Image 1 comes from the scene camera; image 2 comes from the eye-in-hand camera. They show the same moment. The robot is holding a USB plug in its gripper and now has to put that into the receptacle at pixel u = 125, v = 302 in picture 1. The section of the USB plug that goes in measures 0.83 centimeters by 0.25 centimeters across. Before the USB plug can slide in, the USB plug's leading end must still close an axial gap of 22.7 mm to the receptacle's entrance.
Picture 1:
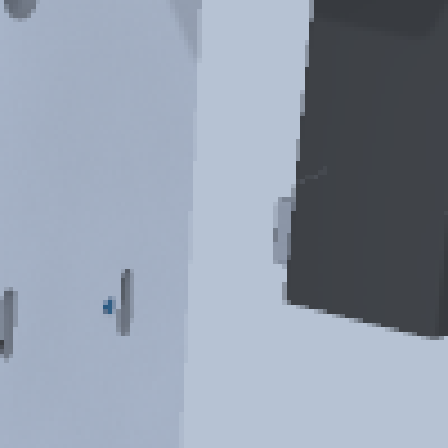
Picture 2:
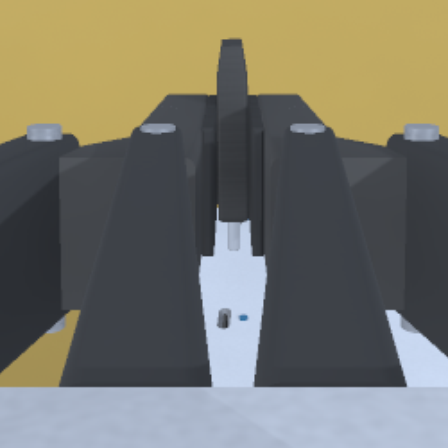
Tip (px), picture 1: [278, 230]
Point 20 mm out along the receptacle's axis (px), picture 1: [266, 320]
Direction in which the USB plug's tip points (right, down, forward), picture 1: [-0.88, -0.13, 0.46]
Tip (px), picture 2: [234, 243]
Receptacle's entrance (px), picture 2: [224, 318]
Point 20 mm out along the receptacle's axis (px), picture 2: [223, 231]
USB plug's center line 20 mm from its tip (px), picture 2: [232, 145]
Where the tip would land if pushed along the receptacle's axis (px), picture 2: [234, 347]
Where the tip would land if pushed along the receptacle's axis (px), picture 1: [117, 212]

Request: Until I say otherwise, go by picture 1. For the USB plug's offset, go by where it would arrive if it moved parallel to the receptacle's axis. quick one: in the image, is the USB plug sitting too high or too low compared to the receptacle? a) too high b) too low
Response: a

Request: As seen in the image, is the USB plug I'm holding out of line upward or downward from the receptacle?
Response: upward

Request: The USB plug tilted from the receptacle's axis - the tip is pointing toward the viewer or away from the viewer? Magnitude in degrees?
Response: 1° toward

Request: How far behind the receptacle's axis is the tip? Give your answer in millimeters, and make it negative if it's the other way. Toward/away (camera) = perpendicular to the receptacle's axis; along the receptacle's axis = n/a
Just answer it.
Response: -4.6

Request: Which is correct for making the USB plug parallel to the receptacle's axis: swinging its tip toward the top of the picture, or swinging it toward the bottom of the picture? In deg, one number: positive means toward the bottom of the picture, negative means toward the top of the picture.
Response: 3

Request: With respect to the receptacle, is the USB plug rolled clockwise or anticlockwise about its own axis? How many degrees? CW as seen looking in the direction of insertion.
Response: 3° anticlockwise

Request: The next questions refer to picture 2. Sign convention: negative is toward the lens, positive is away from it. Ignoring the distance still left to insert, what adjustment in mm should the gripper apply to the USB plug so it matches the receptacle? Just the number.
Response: 11.7
